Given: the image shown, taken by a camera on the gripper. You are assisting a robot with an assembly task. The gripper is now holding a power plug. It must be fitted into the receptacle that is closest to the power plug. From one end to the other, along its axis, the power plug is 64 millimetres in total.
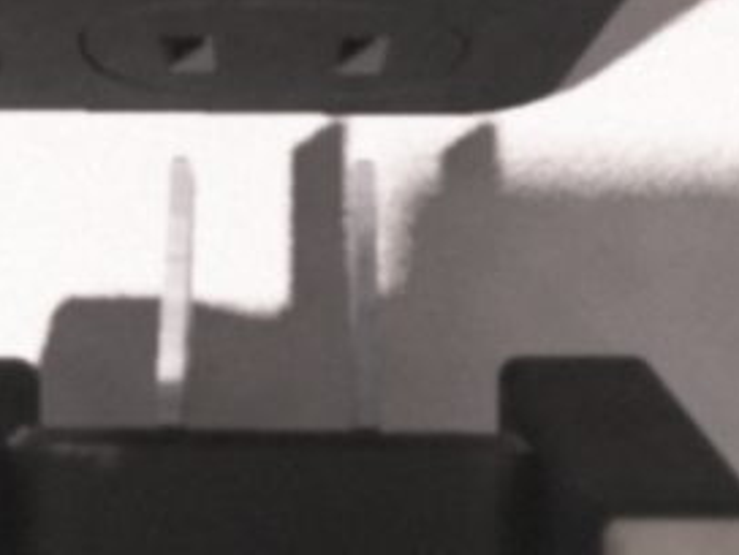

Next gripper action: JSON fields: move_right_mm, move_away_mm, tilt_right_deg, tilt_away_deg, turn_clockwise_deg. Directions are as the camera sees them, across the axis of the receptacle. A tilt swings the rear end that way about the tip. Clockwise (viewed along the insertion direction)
{"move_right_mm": 0.0, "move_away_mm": -0.1, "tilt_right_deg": 0, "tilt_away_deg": 0, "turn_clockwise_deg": 0}
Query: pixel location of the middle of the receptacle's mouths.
(274, 55)
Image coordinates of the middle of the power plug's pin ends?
(272, 166)
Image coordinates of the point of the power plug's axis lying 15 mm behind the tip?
(269, 394)
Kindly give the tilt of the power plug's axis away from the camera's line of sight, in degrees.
78
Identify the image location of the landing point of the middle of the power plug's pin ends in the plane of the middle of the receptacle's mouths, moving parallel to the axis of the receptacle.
(274, 55)
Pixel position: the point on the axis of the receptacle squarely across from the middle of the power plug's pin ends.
(272, 166)
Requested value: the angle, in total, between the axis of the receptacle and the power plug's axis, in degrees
0
